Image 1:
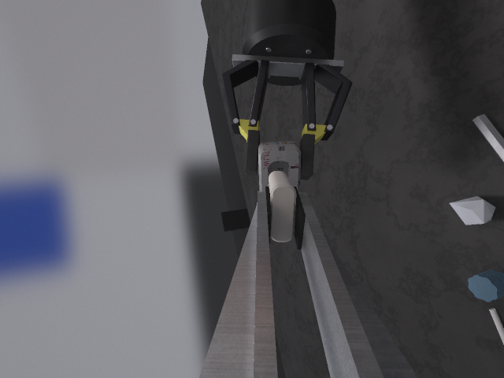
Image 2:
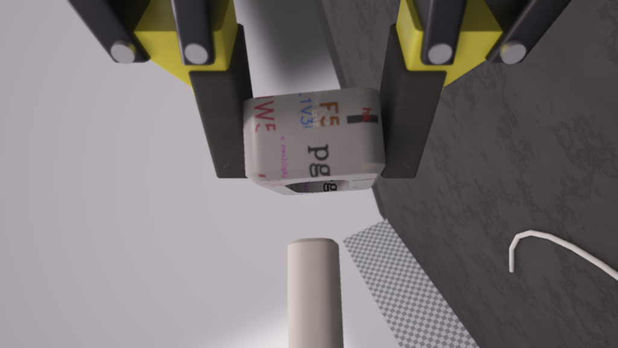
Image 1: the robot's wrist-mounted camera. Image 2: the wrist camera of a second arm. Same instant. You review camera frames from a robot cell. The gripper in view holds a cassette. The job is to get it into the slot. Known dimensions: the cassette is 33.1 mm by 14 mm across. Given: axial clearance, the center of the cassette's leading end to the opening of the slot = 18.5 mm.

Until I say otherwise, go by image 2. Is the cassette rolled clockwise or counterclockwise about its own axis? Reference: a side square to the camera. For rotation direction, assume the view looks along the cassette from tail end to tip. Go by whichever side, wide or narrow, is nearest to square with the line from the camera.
Counterclockwise
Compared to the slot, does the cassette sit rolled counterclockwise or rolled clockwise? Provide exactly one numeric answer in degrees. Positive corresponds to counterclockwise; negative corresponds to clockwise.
-3
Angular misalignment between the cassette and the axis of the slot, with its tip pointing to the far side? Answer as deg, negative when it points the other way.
15
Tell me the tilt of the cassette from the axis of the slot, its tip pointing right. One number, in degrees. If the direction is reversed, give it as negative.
2
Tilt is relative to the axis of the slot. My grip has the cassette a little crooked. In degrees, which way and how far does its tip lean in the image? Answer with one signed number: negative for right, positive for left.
-2°
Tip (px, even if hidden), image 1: [277, 191]
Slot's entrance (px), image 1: [279, 181]
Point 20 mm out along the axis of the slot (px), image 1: [280, 192]
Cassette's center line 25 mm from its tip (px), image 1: [278, 199]
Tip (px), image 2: [314, 249]
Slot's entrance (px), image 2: [320, 187]
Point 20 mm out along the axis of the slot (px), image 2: [324, 253]
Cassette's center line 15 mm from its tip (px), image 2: [316, 301]
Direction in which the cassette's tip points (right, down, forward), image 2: [-0.02, -0.93, 0.36]
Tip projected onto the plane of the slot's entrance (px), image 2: [310, 188]
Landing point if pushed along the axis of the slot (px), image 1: [275, 181]
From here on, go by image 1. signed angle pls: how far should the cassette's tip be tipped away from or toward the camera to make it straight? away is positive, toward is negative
-15°
